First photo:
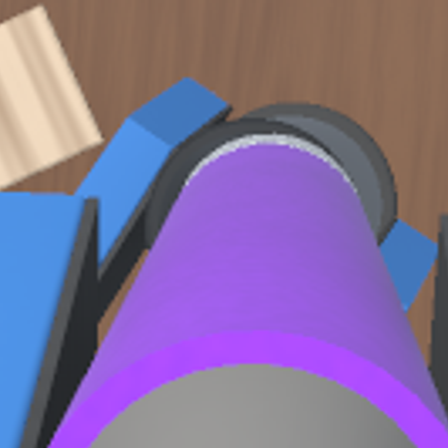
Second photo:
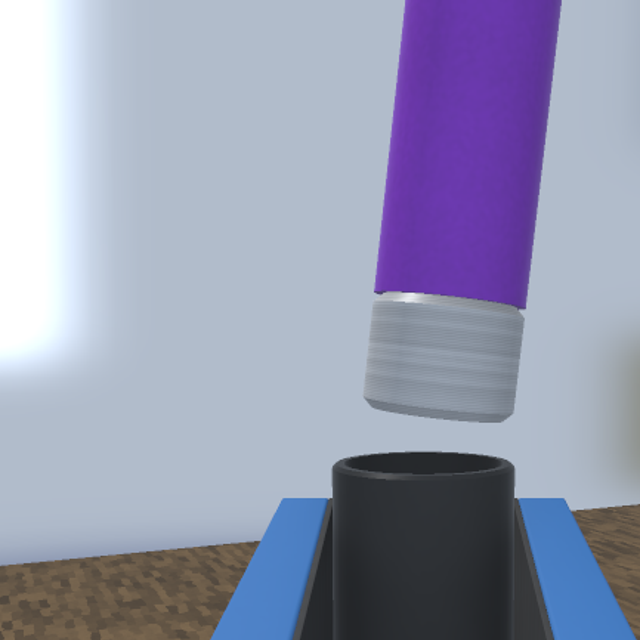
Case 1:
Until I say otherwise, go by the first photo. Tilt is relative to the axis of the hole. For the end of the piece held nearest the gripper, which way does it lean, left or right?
right

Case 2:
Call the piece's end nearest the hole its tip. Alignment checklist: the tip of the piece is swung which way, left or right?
left

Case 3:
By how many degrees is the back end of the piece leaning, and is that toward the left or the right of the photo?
5°, toward the right.

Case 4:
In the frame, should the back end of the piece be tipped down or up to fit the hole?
up

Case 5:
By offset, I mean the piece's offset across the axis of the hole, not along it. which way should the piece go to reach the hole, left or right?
left

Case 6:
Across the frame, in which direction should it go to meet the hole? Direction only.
left

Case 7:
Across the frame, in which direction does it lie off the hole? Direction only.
right
